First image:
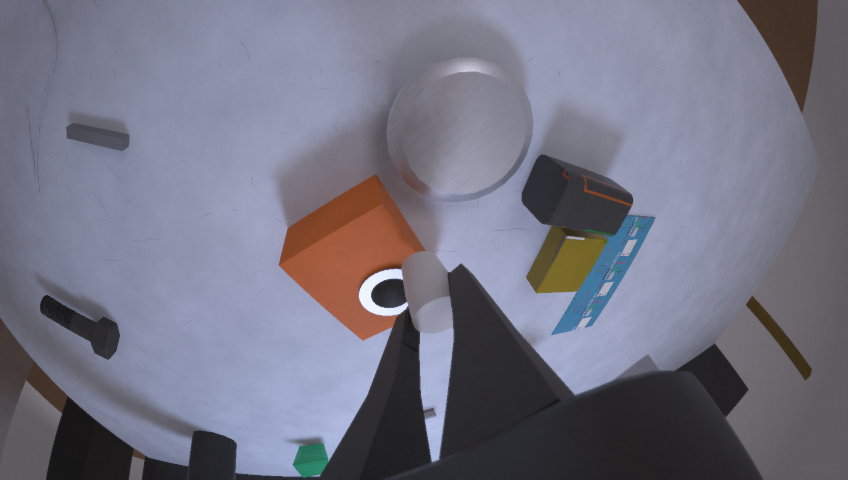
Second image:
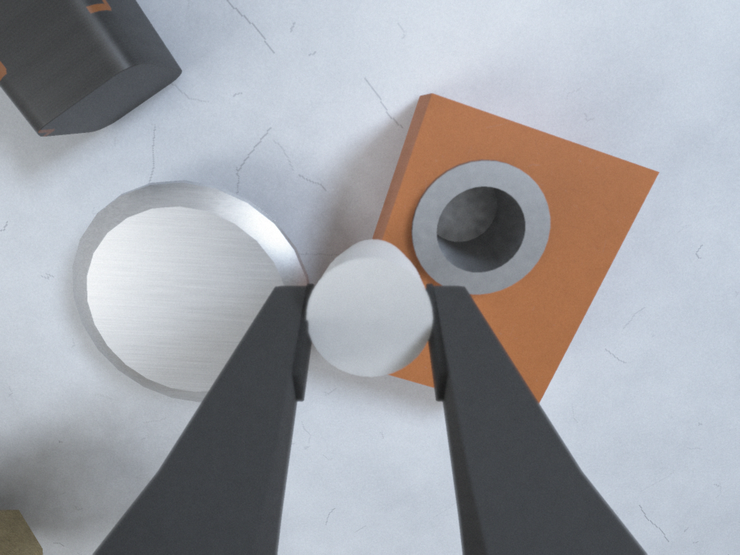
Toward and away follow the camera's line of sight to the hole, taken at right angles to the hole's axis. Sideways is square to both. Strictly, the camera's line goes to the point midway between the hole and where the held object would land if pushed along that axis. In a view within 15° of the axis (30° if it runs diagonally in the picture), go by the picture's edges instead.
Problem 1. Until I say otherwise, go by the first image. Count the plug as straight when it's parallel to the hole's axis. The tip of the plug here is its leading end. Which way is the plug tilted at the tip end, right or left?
Left
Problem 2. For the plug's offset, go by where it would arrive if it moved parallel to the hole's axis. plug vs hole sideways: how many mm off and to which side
17 mm, right
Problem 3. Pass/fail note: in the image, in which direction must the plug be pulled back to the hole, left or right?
Left
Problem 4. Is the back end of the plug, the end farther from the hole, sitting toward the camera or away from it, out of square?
Away from it
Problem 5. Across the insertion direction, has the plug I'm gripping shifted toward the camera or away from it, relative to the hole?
It has shifted toward the camera.
